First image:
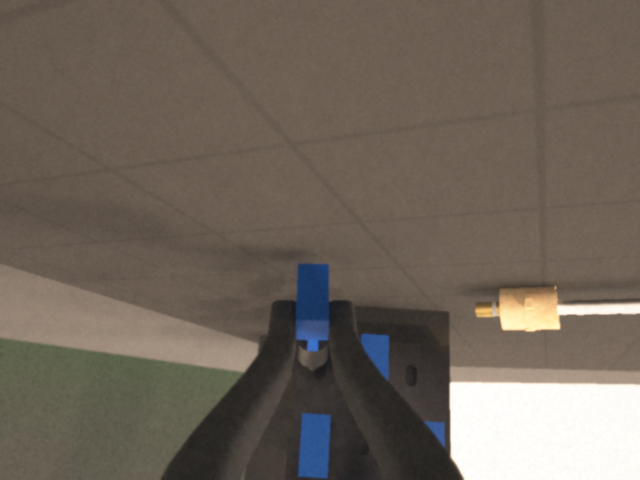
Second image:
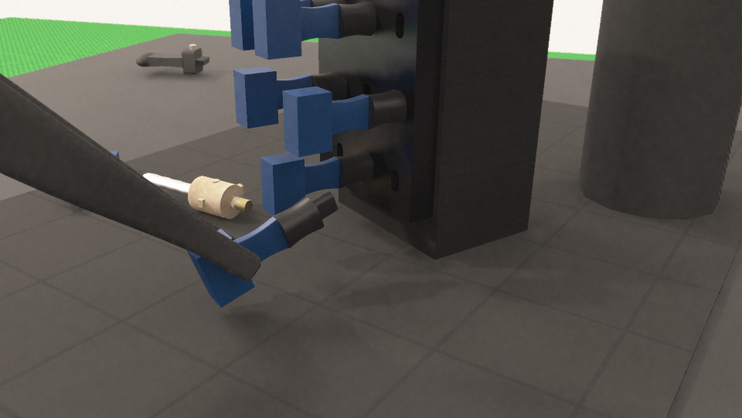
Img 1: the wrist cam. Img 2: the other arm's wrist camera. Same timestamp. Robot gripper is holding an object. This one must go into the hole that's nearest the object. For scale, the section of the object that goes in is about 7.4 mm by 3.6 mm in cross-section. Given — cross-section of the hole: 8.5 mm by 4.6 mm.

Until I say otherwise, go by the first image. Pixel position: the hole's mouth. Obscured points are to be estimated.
x=320, y=369

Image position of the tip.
x=312, y=361

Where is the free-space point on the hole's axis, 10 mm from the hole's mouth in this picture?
x=320, y=367

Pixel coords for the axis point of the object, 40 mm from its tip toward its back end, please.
x=312, y=306

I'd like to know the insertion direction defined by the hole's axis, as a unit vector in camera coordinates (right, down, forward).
[0.02, 0.32, 0.95]

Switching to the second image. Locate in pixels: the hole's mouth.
x=394, y=181

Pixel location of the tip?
x=333, y=200

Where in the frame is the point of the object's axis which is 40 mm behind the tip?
x=229, y=263

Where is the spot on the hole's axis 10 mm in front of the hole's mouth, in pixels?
x=371, y=186

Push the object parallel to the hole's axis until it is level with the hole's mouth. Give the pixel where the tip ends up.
x=399, y=184

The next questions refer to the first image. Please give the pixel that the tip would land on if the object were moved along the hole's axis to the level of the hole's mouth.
x=314, y=367

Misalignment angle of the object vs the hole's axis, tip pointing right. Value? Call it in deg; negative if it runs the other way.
-1

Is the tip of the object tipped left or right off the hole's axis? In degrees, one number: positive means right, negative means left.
-1

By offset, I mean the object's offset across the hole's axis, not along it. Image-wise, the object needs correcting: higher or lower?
Lower

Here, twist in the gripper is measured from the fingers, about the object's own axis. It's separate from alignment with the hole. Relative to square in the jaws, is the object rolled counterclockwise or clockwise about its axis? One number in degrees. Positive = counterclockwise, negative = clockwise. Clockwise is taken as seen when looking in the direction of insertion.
-1

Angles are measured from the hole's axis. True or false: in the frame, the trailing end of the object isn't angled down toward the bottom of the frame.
True

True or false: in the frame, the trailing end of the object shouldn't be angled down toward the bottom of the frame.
False
